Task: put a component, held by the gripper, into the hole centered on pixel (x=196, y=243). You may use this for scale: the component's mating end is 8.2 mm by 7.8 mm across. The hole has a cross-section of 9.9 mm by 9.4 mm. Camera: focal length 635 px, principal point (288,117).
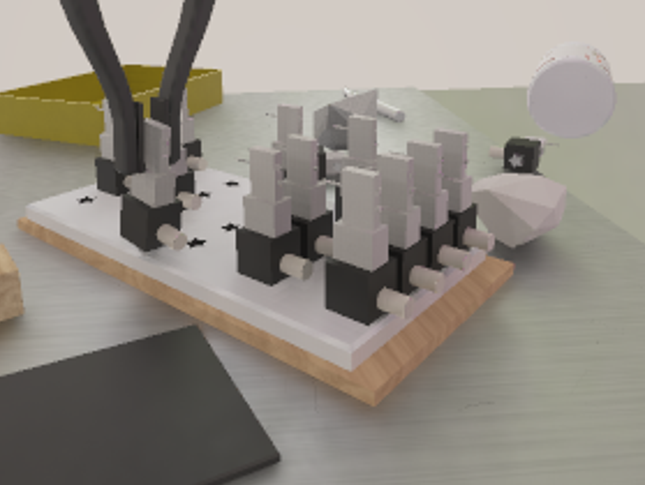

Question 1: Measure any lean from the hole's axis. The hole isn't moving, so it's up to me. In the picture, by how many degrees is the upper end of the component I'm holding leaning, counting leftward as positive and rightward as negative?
-7.0°
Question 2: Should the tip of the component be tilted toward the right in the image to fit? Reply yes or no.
yes
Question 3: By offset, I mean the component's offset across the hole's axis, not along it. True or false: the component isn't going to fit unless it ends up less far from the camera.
False
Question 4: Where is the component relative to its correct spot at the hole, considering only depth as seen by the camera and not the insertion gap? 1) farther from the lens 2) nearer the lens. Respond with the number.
2
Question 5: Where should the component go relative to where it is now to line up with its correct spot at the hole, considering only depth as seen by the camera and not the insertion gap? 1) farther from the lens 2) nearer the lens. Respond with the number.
1
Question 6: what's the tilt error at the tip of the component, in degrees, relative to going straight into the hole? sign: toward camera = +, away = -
-3.9°
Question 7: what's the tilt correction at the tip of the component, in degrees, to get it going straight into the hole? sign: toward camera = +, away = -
+3.9°
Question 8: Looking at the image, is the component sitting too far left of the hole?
Yes
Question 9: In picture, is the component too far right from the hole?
No
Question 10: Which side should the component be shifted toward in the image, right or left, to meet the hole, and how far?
Right, 17.7 mm
